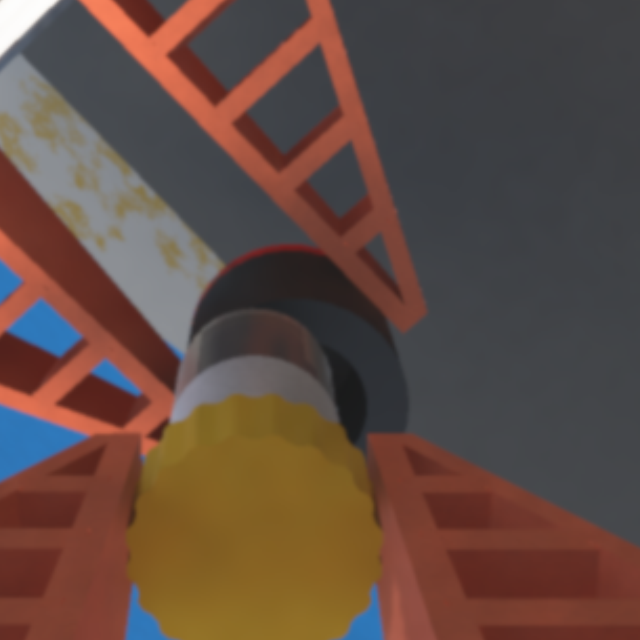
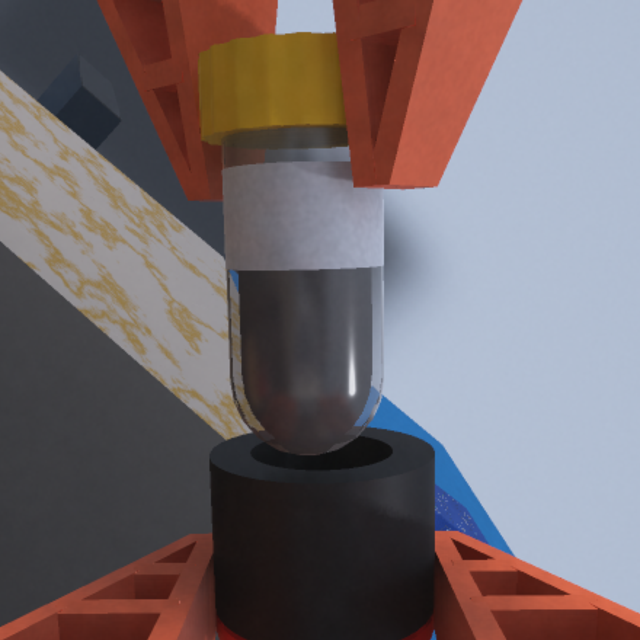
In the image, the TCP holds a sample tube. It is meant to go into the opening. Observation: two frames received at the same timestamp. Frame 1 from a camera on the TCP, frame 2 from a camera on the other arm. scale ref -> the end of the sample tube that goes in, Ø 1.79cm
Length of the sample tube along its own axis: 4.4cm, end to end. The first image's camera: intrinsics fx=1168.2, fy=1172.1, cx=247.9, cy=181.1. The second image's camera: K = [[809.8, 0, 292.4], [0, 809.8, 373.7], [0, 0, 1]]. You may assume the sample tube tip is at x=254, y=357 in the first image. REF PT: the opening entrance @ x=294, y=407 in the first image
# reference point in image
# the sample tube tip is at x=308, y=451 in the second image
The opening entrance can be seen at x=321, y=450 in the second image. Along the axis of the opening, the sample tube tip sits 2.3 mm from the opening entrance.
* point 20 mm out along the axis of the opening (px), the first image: x=300, y=485
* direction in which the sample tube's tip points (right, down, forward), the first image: [0.01, -0.23, 0.97]
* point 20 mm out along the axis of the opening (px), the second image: x=318, y=295
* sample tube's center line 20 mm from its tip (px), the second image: x=305, y=281
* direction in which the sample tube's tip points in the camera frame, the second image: [0.02, 0.99, 0.16]
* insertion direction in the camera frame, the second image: [0.02, 0.99, 0.16]
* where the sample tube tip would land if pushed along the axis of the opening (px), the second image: x=309, y=470
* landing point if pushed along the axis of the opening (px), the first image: x=254, y=350

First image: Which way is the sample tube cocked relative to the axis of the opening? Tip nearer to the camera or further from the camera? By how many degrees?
0°

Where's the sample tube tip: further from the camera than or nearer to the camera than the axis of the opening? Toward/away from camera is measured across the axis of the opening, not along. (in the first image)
nearer

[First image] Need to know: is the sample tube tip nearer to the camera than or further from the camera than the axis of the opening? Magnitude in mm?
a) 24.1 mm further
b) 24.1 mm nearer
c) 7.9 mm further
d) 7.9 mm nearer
d

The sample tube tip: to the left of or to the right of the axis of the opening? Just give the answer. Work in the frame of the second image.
left

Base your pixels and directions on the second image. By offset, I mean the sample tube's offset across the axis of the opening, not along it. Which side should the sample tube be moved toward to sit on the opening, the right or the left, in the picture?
right
